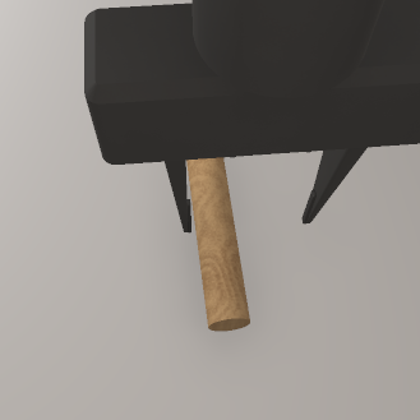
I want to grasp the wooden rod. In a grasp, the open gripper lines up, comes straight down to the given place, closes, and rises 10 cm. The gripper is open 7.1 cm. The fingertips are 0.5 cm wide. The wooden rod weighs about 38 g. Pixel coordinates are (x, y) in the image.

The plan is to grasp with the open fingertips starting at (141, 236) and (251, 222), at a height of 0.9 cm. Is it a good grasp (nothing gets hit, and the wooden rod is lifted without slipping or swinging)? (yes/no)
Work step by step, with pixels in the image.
Way in: clear.
The fingers overlap it by 1.6 cm from their tips.
Width at the pads: 2.4 cm
Once gripped, the pads press on it head-on.
Weight: about 38 g
Center of mass: (214, 226), 0.1 cm horizontally from the middle of where it's gripped
The pads can hold that.
Answer: yes
